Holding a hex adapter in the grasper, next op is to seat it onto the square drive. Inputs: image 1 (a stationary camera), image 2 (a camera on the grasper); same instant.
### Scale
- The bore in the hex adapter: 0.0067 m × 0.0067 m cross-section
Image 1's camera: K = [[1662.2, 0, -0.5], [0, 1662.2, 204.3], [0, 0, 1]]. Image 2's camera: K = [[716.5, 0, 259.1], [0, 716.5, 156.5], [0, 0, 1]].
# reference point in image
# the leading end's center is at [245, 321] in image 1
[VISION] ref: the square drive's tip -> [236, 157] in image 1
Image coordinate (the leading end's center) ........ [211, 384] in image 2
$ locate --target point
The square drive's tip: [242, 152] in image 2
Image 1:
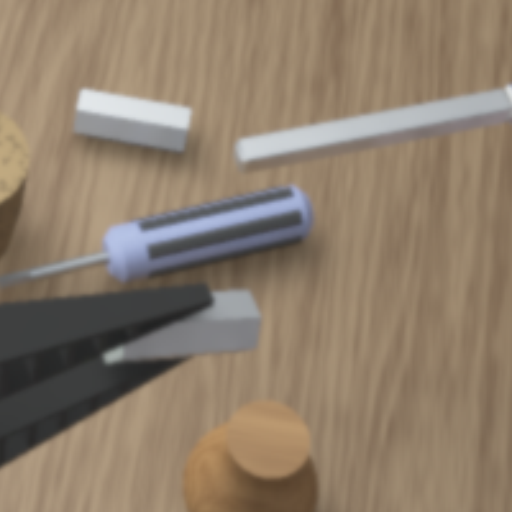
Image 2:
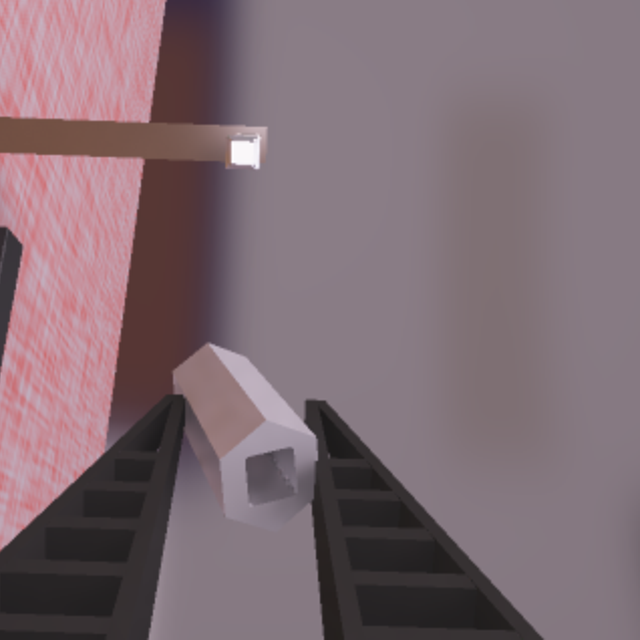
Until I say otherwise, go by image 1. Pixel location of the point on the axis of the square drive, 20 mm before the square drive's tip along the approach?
[156, 173]
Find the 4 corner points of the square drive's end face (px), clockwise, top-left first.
[235, 142], [241, 160], [238, 172], [232, 154]
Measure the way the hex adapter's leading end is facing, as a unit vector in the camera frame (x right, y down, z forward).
[0.92, -0.03, 0.38]
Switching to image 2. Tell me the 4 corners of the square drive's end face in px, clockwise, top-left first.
[229, 138], [256, 139], [255, 167], [228, 166]
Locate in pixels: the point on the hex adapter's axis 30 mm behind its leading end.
[262, 462]
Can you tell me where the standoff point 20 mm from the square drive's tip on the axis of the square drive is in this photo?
[240, 156]
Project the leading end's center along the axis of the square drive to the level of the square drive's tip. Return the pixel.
[214, 365]
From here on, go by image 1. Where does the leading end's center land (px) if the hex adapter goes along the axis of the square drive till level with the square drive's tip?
[289, 312]
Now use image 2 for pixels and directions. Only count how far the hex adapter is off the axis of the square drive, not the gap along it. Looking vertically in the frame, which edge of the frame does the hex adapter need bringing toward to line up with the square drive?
The top edge
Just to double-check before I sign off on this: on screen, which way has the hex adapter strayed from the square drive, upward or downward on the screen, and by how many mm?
Downward, 40.7 mm
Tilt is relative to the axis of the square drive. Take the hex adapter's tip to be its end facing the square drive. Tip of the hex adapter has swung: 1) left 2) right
1
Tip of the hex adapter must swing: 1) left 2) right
2
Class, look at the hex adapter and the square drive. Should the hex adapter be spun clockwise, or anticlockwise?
clockwise
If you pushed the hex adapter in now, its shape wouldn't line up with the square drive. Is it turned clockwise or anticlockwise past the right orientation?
It's turned anticlockwise past it.
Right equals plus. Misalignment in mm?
-5.3 mm
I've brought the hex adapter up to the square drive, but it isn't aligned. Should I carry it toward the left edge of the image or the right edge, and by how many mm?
The right edge, 5.3 mm
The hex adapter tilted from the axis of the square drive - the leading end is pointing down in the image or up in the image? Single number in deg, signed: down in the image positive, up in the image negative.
-1
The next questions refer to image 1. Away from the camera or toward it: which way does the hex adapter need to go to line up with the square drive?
away
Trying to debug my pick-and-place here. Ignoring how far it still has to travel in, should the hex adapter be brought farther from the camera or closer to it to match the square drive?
Farther
